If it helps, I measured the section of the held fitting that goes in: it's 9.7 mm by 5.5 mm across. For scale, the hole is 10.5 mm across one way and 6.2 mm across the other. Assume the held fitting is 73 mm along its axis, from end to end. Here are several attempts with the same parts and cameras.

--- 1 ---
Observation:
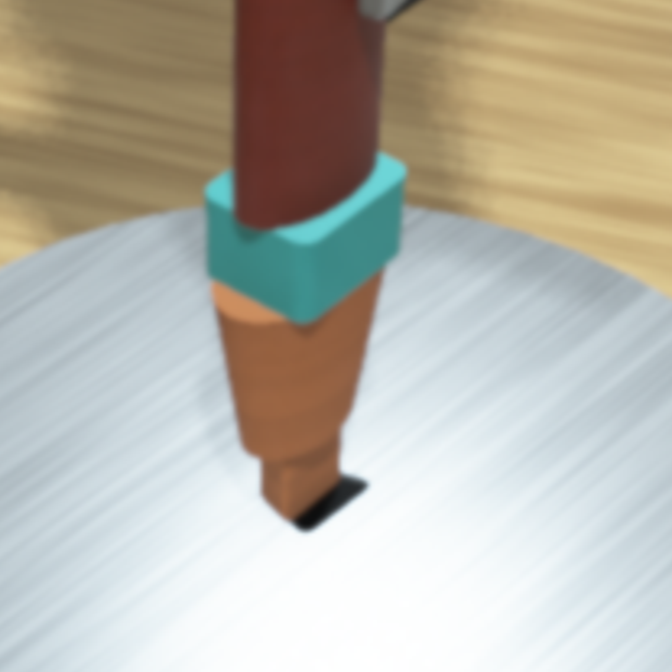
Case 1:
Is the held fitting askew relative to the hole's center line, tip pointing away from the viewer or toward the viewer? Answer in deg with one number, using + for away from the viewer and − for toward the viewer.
0.0

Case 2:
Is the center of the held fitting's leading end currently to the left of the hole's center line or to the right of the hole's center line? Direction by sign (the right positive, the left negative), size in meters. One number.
-0.0024

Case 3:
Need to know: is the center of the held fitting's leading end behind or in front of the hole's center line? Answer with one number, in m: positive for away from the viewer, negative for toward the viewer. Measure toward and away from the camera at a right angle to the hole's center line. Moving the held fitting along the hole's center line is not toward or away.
-0.0002
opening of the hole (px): (316, 495)
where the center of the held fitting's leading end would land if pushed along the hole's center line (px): (295, 496)

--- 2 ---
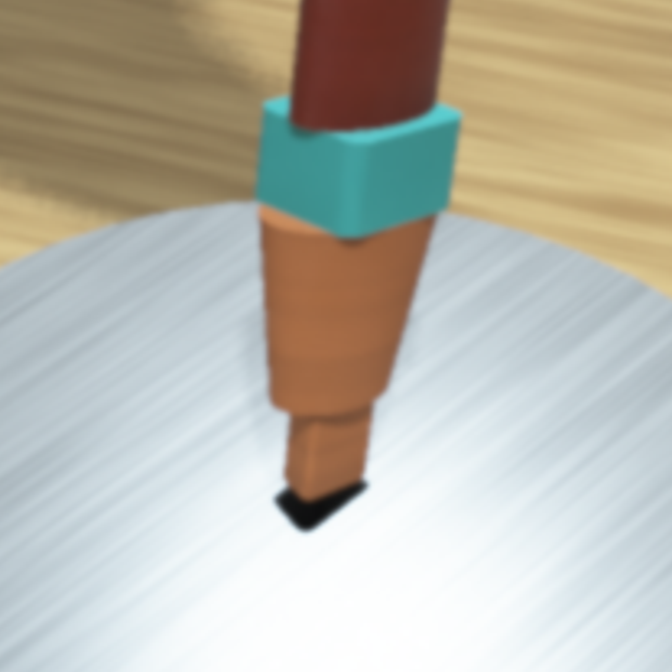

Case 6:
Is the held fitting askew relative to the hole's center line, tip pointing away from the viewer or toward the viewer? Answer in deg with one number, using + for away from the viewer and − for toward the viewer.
-15.7

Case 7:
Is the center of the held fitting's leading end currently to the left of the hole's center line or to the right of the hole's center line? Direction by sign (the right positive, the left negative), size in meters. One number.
0.0002

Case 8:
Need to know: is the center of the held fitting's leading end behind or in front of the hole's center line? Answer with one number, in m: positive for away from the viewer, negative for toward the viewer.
-0.0035
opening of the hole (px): (316, 495)
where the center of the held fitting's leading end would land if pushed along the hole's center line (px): (317, 518)
